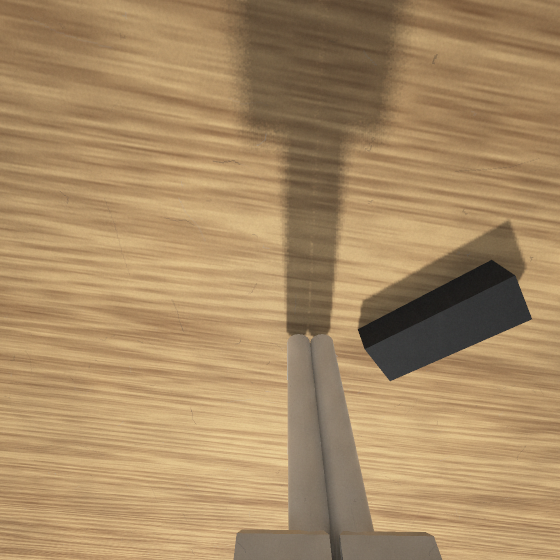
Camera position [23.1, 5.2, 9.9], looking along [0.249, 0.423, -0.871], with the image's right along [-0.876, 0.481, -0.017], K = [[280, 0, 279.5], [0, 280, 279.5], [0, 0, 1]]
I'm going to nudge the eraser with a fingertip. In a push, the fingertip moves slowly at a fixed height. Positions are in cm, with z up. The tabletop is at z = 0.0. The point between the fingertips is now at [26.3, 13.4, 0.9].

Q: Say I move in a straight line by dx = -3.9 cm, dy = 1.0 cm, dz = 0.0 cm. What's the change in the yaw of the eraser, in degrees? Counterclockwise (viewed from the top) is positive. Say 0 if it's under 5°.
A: 0

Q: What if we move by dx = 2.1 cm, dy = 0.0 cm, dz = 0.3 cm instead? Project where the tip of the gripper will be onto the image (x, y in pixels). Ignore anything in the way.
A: [267, 373]
